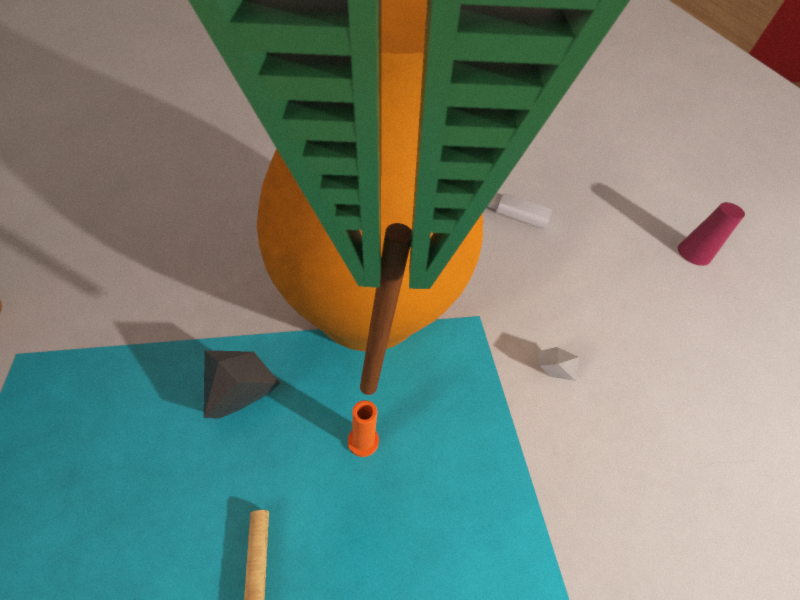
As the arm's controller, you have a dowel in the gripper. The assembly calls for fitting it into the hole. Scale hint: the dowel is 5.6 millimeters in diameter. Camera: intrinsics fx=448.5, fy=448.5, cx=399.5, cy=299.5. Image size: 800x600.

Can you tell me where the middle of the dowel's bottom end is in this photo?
(368,387)

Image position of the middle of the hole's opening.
(364,411)

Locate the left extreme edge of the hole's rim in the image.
(356,411)

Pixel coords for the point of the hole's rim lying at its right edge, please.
(372,411)

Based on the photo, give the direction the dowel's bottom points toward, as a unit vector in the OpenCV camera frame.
[-0.14, 0.59, 0.79]

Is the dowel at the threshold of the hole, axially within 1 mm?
No

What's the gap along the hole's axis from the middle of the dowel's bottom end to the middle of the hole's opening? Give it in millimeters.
33 mm

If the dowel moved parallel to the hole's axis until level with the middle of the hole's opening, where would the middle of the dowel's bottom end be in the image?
(366,426)

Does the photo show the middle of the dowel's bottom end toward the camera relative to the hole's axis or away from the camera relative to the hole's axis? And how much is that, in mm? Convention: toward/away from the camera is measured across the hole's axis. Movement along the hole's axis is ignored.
Toward, 6 mm

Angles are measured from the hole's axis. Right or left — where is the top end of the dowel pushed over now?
It is pushed over to the right.

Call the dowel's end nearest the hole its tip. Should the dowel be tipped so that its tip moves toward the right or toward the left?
Its tip should move toward the right.

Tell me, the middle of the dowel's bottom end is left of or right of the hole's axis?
Right

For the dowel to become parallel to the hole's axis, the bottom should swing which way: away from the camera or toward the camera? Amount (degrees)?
0°

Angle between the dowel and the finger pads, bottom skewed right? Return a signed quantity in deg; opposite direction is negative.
-6
